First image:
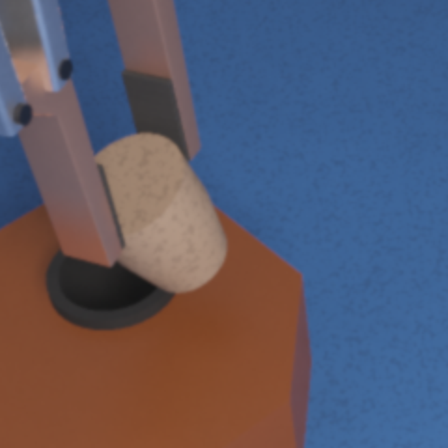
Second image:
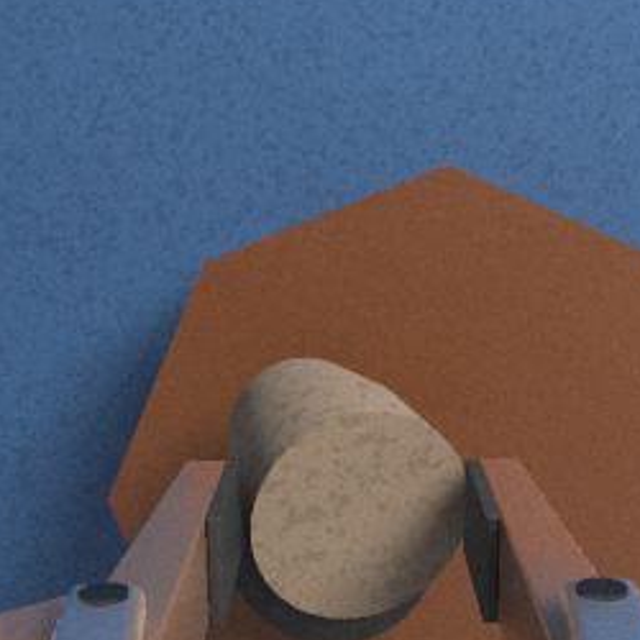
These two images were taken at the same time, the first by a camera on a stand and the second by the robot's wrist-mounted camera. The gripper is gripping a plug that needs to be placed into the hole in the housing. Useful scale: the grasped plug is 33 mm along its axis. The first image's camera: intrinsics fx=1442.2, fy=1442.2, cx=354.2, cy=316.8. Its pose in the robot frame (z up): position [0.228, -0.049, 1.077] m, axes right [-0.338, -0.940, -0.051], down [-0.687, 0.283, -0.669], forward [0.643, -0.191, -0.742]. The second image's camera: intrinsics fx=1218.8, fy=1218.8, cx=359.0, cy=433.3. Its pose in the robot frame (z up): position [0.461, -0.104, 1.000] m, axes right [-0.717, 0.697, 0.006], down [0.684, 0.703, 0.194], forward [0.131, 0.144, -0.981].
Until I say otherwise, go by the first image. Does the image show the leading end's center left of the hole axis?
No

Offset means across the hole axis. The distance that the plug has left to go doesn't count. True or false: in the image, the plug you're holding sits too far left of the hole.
False

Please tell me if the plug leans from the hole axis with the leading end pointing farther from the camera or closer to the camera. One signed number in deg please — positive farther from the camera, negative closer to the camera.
6

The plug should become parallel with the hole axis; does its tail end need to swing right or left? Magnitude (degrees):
Right, 20°

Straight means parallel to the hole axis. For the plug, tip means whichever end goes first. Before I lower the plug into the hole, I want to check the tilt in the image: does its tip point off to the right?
Yes

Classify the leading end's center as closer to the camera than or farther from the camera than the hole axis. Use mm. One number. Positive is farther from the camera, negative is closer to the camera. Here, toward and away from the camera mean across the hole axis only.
-9.9

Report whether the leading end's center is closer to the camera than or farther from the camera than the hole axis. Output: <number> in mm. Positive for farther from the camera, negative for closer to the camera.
-9.9
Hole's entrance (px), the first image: [112, 271]
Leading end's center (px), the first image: [188, 255]
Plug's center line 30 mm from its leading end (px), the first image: [132, 191]
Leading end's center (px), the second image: [299, 425]
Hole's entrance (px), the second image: [332, 544]
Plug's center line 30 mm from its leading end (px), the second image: [357, 510]
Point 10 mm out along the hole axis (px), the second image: [331, 562]
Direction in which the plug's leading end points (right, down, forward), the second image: [-0.30, -0.38, 0.87]
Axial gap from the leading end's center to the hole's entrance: 9.4 mm
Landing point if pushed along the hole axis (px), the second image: [301, 414]
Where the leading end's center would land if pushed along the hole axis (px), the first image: [193, 280]

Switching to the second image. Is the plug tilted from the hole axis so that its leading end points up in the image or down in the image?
Up

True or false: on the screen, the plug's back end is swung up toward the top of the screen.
False

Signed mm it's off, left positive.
4.8 mm

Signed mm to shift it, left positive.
-4.8 mm

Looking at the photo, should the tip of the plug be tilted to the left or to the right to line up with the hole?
To the right.

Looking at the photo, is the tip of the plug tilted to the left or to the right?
To the left.
